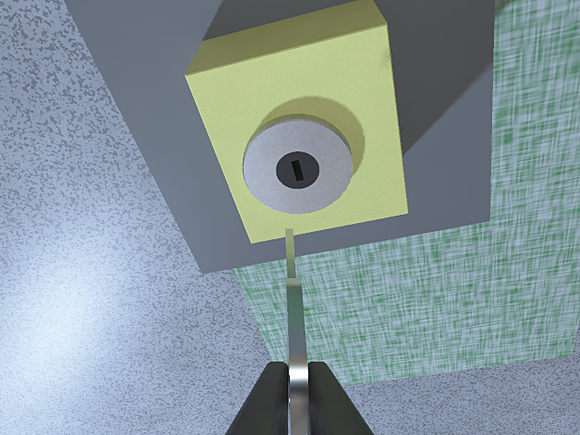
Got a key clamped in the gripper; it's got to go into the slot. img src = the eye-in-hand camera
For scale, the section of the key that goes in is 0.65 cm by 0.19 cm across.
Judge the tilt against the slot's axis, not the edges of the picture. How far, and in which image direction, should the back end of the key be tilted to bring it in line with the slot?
2° to the left
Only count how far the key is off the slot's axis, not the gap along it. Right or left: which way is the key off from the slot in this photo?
It's off to the left.
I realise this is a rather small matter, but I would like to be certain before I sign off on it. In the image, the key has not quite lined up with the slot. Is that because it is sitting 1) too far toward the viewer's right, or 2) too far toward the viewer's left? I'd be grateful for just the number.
2
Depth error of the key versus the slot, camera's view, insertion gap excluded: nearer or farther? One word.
farther
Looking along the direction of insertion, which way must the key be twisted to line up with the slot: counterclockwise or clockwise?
counterclockwise
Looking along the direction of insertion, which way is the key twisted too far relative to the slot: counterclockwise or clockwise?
clockwise
